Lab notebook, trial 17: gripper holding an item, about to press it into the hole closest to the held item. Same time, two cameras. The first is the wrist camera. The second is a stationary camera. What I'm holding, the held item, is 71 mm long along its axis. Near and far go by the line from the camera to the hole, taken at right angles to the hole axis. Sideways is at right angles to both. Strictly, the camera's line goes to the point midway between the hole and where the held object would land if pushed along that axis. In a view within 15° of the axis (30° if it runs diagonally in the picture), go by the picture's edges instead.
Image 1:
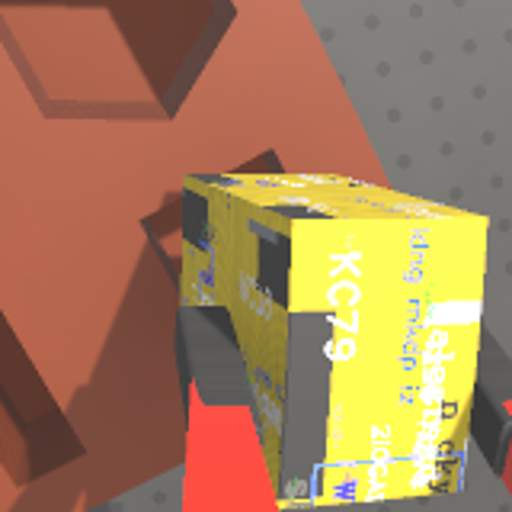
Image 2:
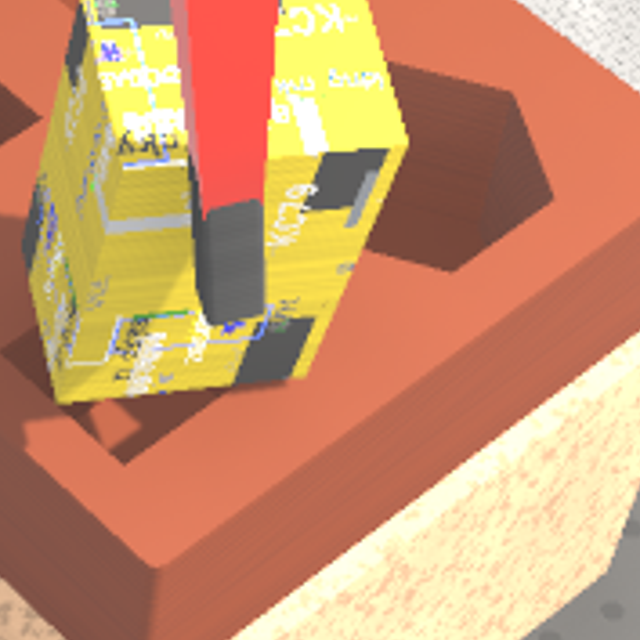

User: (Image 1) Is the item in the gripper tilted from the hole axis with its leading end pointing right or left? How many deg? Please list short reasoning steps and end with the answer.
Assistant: Leading end at [254, 277]
50 mm back along its center line: [337, 333]
If it were straight, that would be at [299, 356]
The difference has a component of 45.1 px right
At about 5.67 px/mm, that's 45.1 / 5.67 = 8.0 mm
Its rear end leans asin(8.0 / 50) = 9° that way, so its leading end points left
=> Left, 9°
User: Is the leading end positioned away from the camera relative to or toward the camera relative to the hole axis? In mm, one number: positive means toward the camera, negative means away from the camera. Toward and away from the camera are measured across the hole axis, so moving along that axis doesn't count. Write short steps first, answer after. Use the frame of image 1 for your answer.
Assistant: Image 1: leading end at [254, 277], hole at [252, 273]
Image 2: leading end at [161, 311], hole at [154, 341]
Let g be the gap along the axis, d the offset away from image 1's camera, and s the offset to the right in image 1
s ≈ -0.1 mm
In image 1 it looks 1.2 mm out along the axis: 0.31 g + 0.95 d = 1.2
In image 2 it looks 5.5 mm out along the axis: 0.63 g - 0.6 d - 0.5 s = 5.5
Solving: g = 7.5 mm, d = -1.2 mm
=> 1.2
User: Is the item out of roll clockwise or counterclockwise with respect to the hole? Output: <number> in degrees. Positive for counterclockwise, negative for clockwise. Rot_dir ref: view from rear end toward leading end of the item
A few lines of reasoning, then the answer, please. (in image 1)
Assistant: Across its leading end, its midline runs from [250, 378] to [257, 173]
Matched to the hole, that would run from [298, 363] to [207, 187]
So it's rolled about 30° clockwise
=> -30
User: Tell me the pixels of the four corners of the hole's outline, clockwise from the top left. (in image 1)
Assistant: [138, 220], [272, 147], [359, 322], [231, 391]
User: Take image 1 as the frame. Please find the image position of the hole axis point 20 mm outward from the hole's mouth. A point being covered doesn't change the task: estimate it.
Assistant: [267, 298]
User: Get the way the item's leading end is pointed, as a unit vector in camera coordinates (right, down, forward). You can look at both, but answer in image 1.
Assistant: [-0.12, -0.17, 0.98]
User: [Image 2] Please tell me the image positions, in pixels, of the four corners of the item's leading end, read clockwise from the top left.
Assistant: [20, 246], [262, 222], [304, 378], [56, 404]
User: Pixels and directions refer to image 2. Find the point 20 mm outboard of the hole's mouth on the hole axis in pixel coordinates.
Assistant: [162, 270]
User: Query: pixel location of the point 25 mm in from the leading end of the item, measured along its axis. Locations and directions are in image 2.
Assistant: [188, 233]
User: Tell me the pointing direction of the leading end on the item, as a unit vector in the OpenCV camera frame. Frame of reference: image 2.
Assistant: [-0.09, 0.39, 0.92]
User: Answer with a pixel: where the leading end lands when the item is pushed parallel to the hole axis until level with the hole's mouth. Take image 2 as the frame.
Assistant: [158, 337]
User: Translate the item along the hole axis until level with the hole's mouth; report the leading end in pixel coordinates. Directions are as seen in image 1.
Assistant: [249, 268]
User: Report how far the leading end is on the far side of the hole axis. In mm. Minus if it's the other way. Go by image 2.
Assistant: 1.0
